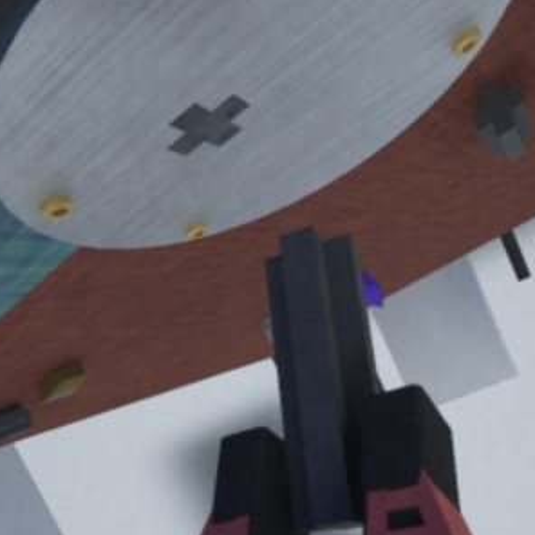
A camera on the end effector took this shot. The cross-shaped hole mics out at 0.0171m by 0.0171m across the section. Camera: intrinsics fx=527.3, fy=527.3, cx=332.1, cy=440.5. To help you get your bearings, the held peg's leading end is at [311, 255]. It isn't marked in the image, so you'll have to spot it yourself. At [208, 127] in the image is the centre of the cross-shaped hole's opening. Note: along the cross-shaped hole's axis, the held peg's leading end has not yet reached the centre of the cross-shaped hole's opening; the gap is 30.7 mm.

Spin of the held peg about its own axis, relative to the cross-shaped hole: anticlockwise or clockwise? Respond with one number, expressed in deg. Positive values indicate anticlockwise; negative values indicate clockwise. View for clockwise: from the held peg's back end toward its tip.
-10
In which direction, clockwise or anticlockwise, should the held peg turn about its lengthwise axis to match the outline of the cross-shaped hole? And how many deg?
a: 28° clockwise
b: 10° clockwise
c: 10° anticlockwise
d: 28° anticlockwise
c
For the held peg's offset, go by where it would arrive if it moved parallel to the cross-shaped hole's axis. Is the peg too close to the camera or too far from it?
Too close
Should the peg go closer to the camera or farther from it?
Farther
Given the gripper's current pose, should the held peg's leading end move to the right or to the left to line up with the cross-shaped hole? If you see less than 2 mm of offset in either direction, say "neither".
Left
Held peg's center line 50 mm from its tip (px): [346, 517]
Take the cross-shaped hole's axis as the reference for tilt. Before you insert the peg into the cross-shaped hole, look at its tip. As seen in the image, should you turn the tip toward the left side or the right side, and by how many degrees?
The left side, 16 degrees
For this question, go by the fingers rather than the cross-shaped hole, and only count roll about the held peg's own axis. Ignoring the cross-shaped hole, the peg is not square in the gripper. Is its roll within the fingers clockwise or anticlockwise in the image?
Clockwise
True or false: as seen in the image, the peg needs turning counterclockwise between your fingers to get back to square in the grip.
True
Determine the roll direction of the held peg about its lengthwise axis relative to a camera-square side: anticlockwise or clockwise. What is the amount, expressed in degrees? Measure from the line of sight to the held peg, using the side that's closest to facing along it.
Anticlockwise, 15°
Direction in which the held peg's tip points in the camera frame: [-0.13, -0.97, 0.23]
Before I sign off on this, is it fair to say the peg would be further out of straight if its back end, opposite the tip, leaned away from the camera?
No
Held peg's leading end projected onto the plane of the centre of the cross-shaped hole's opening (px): [240, 99]
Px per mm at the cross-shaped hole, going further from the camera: 2.8
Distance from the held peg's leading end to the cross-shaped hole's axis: 8.4 mm
